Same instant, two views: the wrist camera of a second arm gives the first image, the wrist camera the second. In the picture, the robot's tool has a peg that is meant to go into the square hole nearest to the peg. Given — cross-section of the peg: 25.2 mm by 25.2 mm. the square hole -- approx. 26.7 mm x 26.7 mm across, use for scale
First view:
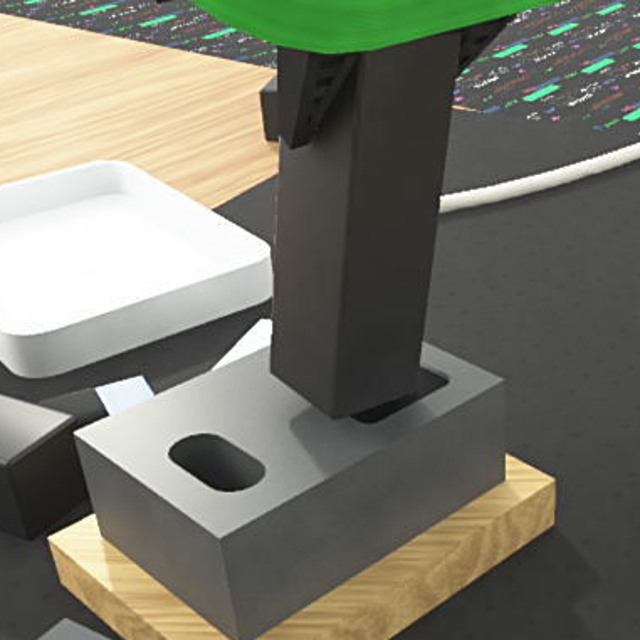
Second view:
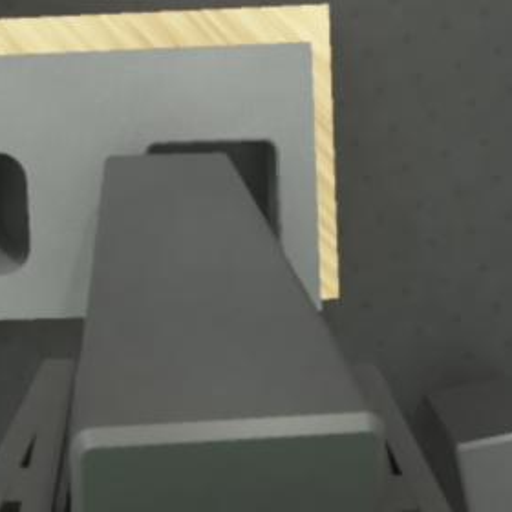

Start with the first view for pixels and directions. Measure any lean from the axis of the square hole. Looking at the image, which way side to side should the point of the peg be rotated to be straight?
Right

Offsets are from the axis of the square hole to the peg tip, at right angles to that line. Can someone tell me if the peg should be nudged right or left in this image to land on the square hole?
It should be nudged right.

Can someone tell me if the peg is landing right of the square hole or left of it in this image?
It's landing left of it.

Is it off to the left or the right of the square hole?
left

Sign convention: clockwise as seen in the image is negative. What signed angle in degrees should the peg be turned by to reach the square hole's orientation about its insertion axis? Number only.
2.3

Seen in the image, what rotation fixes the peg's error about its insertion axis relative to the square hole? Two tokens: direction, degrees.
anticlockwise 2.3

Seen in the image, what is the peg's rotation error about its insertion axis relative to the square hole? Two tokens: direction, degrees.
clockwise 2.3

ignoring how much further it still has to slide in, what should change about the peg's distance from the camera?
make it farther
